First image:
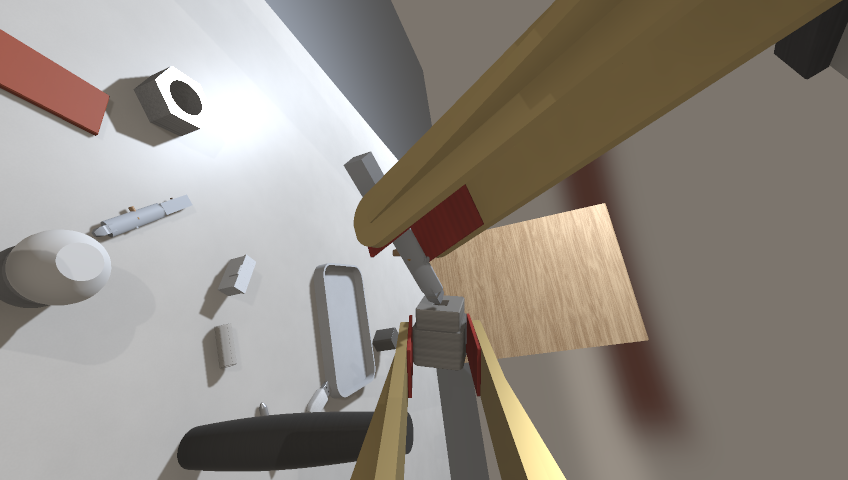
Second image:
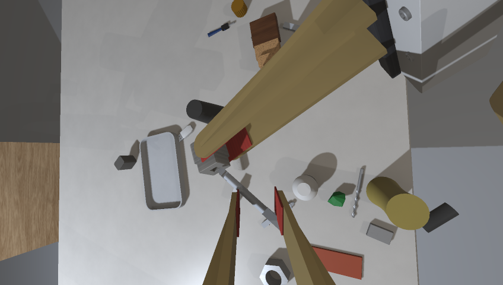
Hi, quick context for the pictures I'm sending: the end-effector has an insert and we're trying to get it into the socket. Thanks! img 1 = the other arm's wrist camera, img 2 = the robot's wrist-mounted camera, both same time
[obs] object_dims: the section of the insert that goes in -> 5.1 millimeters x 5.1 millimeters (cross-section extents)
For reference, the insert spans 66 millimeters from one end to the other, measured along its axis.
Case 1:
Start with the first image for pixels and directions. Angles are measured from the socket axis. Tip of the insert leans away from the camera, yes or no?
Yes
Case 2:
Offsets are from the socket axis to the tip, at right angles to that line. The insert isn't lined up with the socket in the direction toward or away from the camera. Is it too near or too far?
Too near
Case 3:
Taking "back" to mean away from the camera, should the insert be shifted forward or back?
back
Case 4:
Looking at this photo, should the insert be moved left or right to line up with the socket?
It should be moved right.
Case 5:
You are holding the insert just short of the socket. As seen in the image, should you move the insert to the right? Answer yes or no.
Yes
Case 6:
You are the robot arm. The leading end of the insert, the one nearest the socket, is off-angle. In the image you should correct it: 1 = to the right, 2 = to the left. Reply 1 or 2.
2
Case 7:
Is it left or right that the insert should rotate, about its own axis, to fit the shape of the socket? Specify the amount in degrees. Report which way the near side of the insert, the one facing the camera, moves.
Unclear from this view: somewhere between 12° left and 26° right. I'd look again from closer, or from another side.
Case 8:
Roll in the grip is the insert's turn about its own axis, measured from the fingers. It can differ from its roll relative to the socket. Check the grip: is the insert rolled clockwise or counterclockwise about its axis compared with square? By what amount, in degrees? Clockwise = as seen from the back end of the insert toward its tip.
Unclear from this view: somewhere between 23° clockwise and 15° counterclockwise. A closer look or another angle would help.
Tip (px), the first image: [439, 301]
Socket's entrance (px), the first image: [440, 302]
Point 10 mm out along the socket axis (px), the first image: [440, 279]
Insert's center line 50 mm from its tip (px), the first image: [380, 199]
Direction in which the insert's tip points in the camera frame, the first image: [0.42, 0.78, 0.46]
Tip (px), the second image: [219, 169]
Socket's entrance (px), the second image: [215, 169]
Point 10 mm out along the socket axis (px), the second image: [219, 181]
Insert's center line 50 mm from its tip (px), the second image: [272, 217]
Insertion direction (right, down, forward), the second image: [-0.34, -0.84, 0.42]
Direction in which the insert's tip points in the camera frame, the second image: [-0.75, -0.63, 0.20]
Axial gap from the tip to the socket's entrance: 0.0015 m
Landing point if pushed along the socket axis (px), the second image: [218, 167]
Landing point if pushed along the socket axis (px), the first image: [439, 305]
